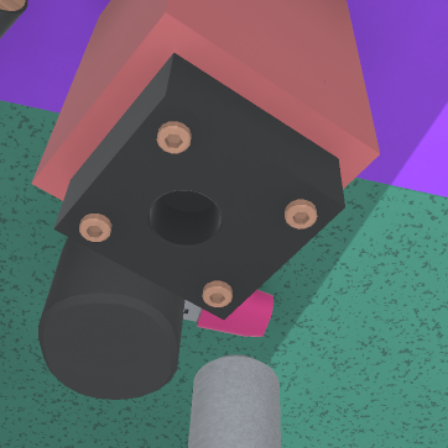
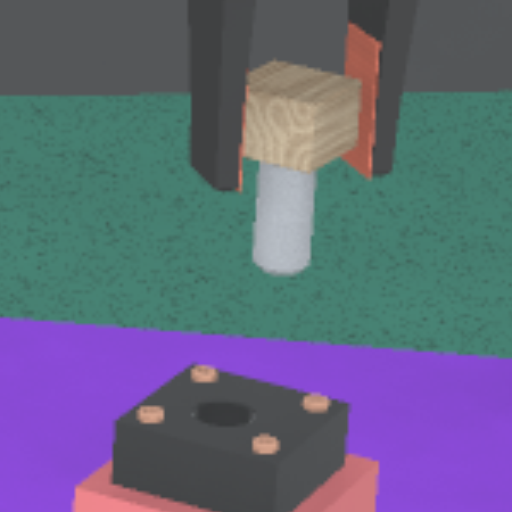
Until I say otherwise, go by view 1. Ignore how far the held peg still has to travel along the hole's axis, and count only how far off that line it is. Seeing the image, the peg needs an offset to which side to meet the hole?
The left
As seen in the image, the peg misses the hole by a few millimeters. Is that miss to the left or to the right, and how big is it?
To the right, 10 mm
